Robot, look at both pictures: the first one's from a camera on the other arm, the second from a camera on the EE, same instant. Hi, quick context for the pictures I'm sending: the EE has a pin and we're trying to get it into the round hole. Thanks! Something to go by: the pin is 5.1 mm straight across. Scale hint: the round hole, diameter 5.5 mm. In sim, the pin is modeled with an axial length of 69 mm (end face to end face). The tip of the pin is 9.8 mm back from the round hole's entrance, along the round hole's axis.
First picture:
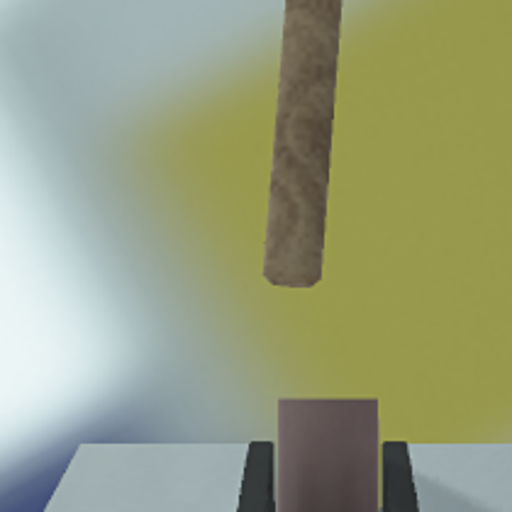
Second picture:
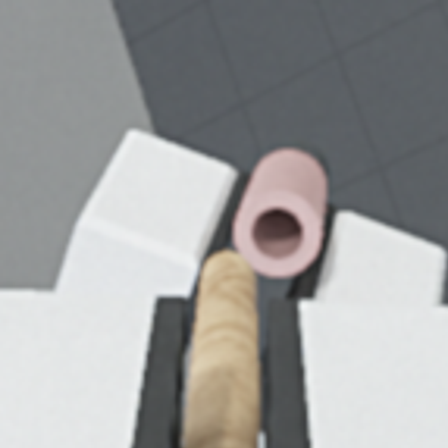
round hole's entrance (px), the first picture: [328, 398]
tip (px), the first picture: [291, 284]
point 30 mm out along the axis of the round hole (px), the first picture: [328, 68]
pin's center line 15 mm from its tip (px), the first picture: [304, 116]
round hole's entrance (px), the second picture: [277, 233]
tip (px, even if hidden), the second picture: [228, 276]
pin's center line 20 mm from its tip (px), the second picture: [225, 337]
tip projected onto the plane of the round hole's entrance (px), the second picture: [237, 252]
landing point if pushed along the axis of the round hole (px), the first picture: [290, 398]
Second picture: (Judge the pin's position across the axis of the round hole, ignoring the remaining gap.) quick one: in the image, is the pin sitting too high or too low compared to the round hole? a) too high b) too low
b
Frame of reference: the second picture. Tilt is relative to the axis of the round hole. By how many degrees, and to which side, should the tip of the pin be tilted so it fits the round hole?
5° to the right
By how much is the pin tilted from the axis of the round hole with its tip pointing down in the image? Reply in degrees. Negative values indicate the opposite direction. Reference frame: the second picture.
0
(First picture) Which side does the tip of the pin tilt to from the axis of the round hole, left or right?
left
